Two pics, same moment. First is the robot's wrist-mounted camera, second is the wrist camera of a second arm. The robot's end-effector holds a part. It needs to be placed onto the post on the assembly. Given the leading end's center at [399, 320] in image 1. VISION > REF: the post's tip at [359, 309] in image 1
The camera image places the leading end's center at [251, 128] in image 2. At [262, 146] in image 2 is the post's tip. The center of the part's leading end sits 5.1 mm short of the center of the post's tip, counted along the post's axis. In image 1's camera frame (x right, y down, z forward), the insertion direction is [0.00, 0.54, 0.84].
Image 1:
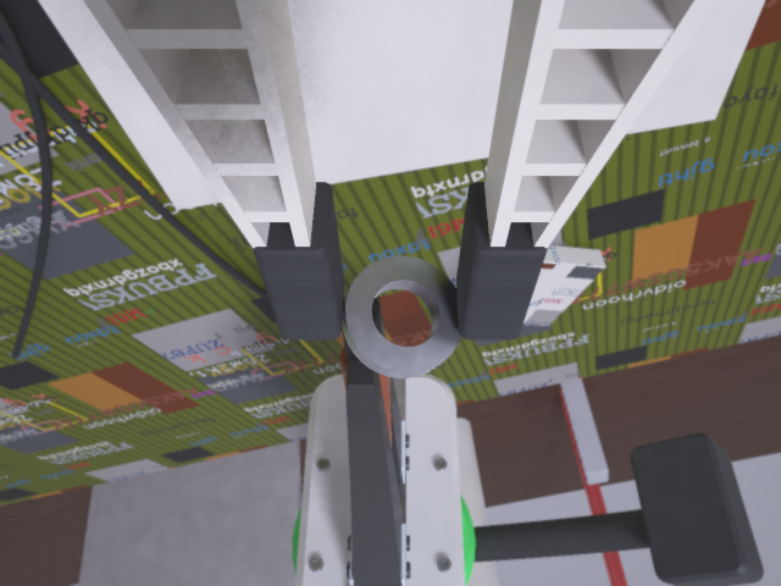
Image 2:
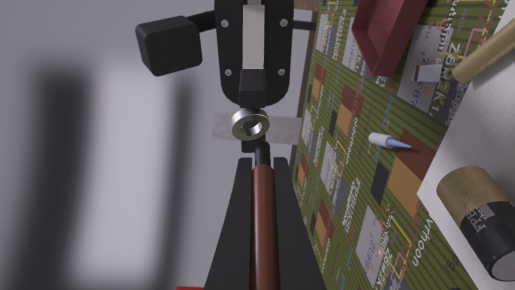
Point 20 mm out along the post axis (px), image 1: [351, 234]
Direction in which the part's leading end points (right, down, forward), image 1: [-0.23, 0.31, 0.92]
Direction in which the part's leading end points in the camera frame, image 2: [0.23, 0.77, -0.59]
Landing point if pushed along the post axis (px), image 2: [250, 135]
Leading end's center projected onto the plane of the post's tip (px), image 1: [399, 336]

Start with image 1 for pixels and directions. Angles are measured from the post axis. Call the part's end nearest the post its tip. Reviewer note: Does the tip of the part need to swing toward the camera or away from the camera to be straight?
The tip needs to swing 15° toward the camera.

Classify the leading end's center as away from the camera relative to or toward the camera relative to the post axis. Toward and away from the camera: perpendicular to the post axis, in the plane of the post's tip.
Toward

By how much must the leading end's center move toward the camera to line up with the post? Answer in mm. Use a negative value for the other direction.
-5.7

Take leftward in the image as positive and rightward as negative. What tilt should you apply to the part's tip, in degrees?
-12°
